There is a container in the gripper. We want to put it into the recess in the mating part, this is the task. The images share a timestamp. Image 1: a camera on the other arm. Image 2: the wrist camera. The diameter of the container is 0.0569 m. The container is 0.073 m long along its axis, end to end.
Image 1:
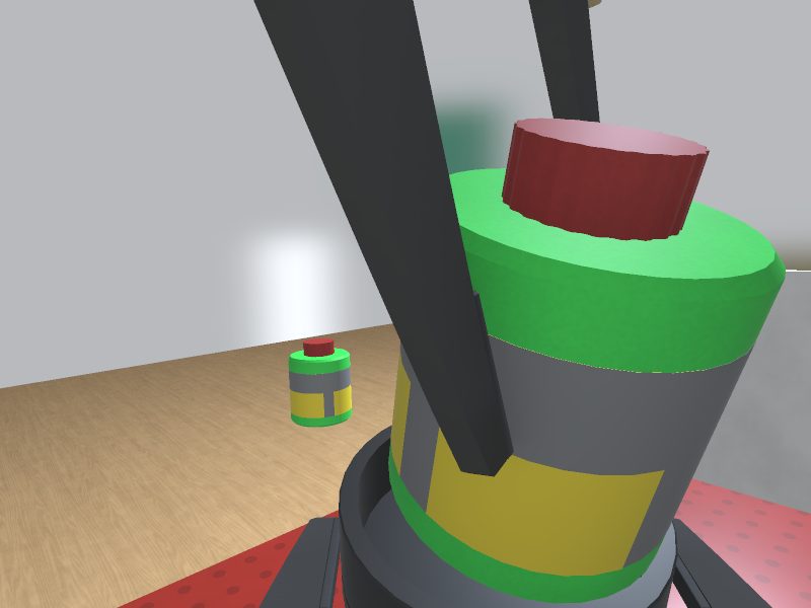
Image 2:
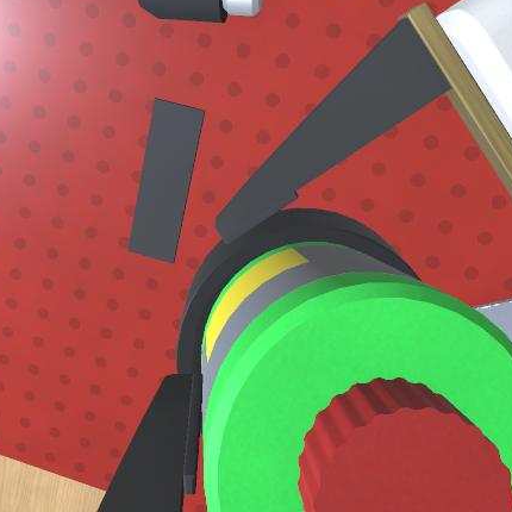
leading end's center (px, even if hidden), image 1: (517, 478)
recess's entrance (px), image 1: (498, 489)
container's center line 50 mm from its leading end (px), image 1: (571, 270)
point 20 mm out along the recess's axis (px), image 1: (504, 411)
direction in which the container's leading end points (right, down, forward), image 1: [-0.09, 0.89, 0.44]
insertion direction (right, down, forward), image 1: [0.00, 0.95, 0.31]
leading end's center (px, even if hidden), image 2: (312, 352)
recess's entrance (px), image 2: (311, 359)
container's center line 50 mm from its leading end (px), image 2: (367, 438)
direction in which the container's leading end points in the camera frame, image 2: [-0.08, 0.06, 0.99]
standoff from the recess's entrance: 4.5 mm
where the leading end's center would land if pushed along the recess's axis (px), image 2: (310, 345)
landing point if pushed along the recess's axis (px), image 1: (516, 495)
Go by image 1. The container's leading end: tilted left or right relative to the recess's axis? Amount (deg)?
left, 7°
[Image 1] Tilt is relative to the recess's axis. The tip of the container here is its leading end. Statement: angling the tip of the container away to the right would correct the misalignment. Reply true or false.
true
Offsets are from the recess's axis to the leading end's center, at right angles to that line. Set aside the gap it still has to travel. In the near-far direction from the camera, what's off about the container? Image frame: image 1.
It's too near the camera.
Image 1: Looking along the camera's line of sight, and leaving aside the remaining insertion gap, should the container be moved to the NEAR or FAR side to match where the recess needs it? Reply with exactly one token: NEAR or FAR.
FAR
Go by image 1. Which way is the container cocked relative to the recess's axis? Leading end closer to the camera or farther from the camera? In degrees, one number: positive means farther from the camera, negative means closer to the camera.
7
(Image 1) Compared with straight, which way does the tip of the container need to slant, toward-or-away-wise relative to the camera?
Toward the camera
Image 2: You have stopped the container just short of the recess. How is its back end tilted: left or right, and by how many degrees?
Right, 6°
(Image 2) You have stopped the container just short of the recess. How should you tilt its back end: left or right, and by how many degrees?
Left, 6°
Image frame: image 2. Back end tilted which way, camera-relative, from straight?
Toward the camera.
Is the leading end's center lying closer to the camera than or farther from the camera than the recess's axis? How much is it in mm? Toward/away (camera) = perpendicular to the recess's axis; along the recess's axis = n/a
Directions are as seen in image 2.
closer, 4.0 mm
